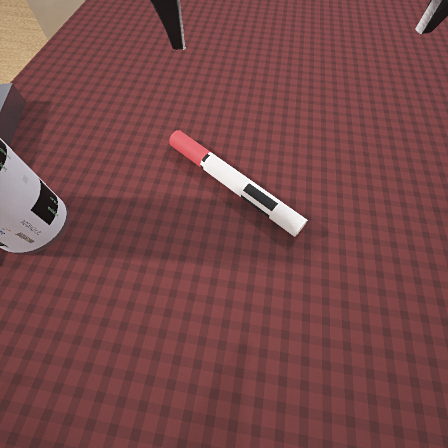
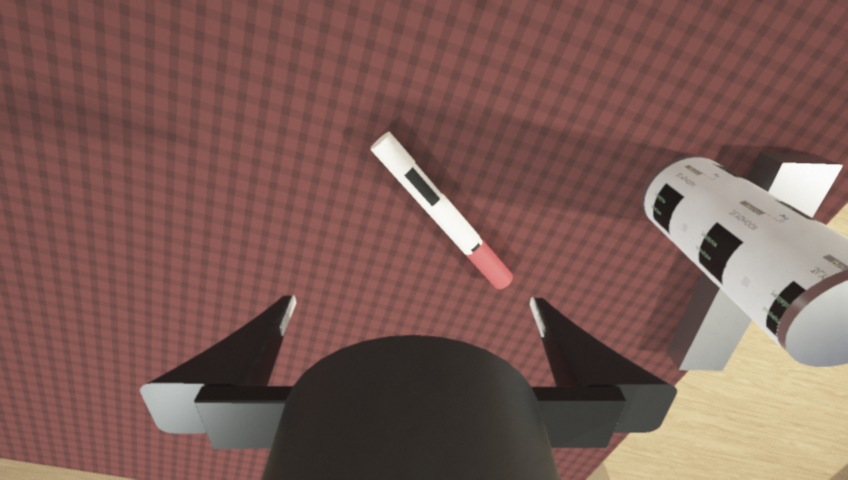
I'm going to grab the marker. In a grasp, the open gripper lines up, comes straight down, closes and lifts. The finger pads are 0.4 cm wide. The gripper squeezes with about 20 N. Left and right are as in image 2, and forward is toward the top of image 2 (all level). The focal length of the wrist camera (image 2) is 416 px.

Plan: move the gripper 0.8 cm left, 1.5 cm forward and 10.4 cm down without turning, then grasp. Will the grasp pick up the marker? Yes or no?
No

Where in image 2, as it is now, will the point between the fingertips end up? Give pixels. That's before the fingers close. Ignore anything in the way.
(401, 175)

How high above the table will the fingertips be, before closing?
2.1 cm
